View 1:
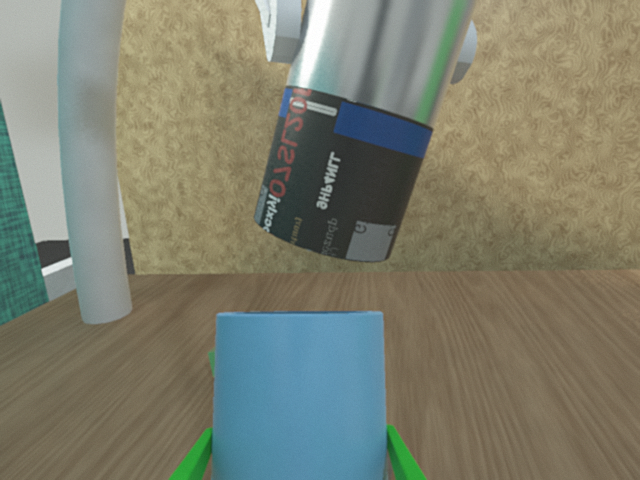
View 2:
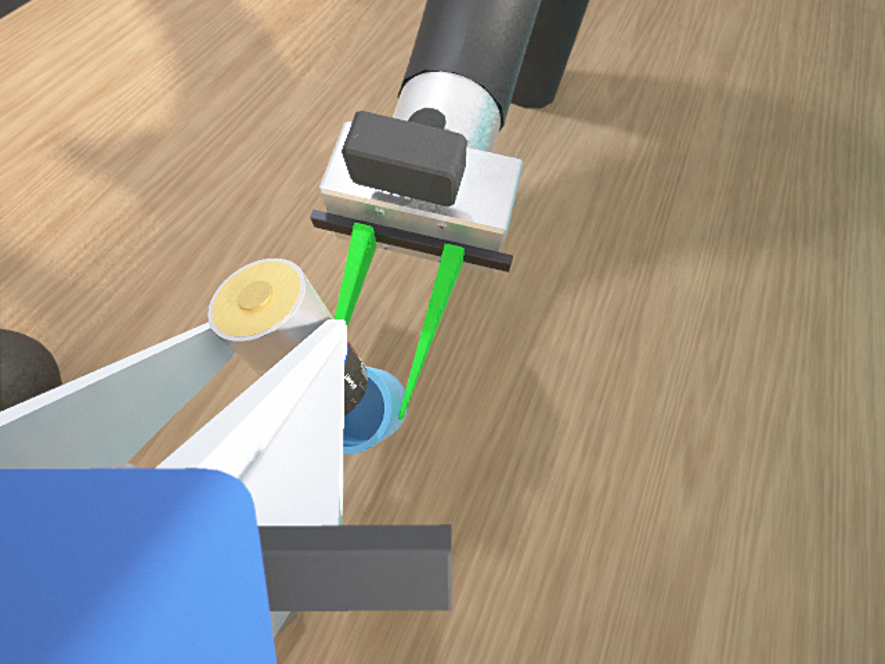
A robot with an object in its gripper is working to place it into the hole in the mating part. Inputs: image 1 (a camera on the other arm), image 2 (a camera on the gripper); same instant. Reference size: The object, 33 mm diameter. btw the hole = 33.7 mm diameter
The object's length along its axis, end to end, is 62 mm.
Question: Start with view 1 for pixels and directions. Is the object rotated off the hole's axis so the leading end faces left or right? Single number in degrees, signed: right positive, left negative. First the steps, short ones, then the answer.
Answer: Leading end at (322, 234)
30 mm back along its center line: (360, 105)
If it were straight, that would be at (321, 114)
The difference has a component of 34.8 px right
At about 4.33 px/mm, that's 34.8 / 4.33 = 8.0 mm
Its rear end leans asin(8.0 / 30) = 15° that way, so its leading end points left
Answer: -15
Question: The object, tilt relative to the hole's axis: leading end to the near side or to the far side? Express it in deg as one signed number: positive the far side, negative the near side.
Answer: 25
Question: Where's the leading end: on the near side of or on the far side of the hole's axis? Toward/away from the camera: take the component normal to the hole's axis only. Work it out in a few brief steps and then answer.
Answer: View 1: leading end at (322, 234), hole at (300, 312)
View 2: leading end at (330, 386), hole at (347, 408)
Let g be the gap along the axis, d the offset away from view 1's camera, and s the offset to the right in view 1
s ≈ 5.4 mm
In view 1 it looks 17.9 mm out along the axis: 1.0 g + 0.02 d = 17.9
In view 2 it looks -10.3 mm across the axis (down is positive): 0.92 d - 0.39 s = -10.3
Solving: g = 18.1 mm, d = -8.9 mm
Answer: near side
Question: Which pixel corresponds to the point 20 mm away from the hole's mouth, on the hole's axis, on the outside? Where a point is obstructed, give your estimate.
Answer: (300, 232)
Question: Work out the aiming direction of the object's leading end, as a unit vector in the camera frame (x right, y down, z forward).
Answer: [-0.27, 0.93, 0.25]
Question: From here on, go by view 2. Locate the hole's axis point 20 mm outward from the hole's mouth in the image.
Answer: (335, 410)
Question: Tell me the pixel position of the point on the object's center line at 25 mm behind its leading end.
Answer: (304, 355)
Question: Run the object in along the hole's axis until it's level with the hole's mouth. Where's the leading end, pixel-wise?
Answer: (340, 386)
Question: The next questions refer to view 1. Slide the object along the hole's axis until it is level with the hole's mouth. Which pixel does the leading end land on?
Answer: (323, 313)
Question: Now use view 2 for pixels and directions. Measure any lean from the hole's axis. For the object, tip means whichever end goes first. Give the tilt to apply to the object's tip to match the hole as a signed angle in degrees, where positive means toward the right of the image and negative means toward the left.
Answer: -10°
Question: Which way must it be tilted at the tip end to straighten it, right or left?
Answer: left
